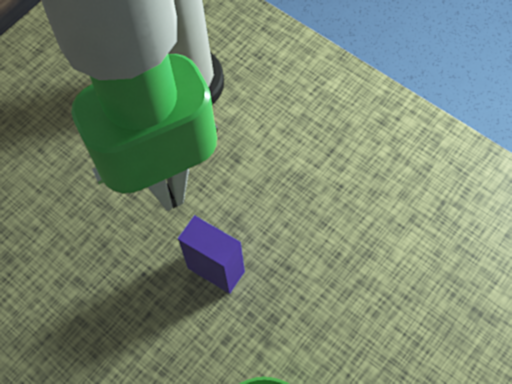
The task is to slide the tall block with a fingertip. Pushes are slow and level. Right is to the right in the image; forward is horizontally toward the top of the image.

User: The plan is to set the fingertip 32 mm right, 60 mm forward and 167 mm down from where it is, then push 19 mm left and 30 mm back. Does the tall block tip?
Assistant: Yes.
